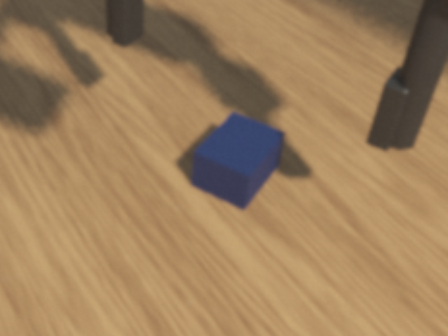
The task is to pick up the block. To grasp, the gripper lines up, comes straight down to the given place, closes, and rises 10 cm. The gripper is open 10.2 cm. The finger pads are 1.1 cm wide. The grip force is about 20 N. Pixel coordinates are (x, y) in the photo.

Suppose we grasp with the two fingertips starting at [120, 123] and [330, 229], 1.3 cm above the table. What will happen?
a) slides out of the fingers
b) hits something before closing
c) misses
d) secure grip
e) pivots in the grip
d
